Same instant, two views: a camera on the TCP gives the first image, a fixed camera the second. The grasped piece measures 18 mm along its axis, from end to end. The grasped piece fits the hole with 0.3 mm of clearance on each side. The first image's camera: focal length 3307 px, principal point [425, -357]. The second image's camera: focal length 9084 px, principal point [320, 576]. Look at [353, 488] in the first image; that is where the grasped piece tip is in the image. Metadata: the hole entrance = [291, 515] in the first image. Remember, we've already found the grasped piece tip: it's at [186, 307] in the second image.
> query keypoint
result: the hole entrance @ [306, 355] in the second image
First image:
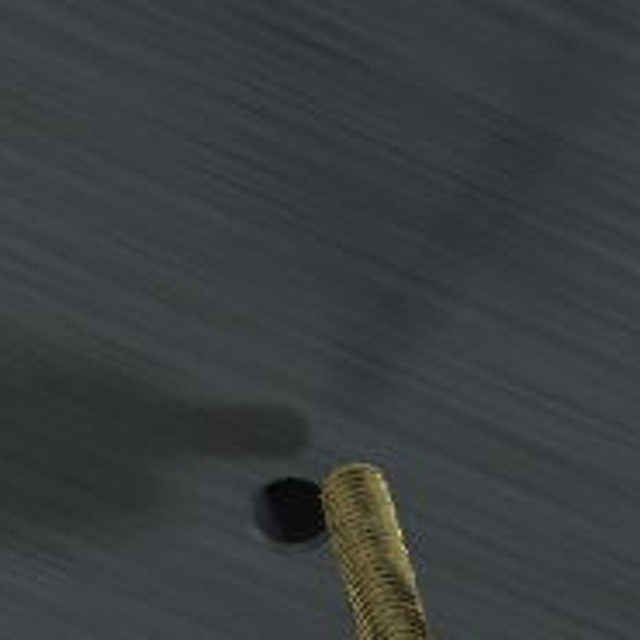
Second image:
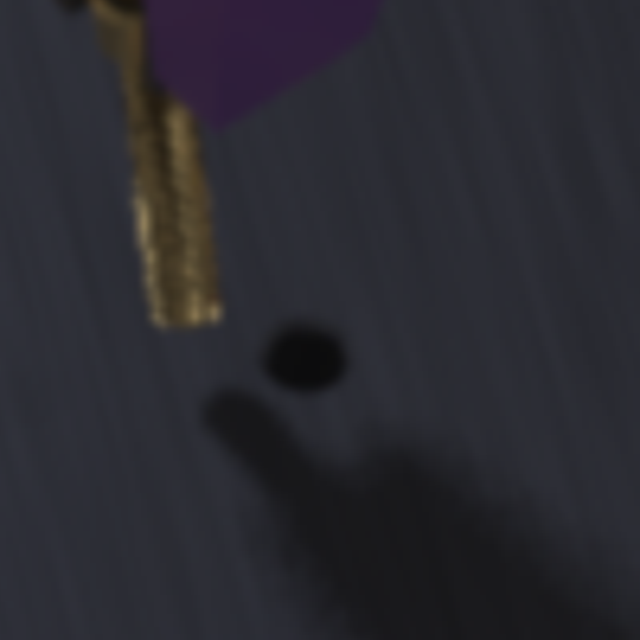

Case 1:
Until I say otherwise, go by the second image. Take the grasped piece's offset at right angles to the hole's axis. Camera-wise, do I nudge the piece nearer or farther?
farther
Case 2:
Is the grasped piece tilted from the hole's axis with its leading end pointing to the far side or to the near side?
Near side
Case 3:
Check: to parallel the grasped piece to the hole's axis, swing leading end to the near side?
No
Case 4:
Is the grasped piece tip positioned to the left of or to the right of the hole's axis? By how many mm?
Left, 5 mm
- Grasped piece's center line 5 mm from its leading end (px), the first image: [372, 559]
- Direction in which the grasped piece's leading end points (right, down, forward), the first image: [-0.19, -0.38, 0.91]
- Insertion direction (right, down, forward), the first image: [0.00, -0.37, 0.93]
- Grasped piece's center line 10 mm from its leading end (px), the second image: [164, 131]
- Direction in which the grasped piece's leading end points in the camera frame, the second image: [0.09, 0.72, 0.69]
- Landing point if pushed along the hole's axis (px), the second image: [185, 363]
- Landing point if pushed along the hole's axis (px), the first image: [354, 436]
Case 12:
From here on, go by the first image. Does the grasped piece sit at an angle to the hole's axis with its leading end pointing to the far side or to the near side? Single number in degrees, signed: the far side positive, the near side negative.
0
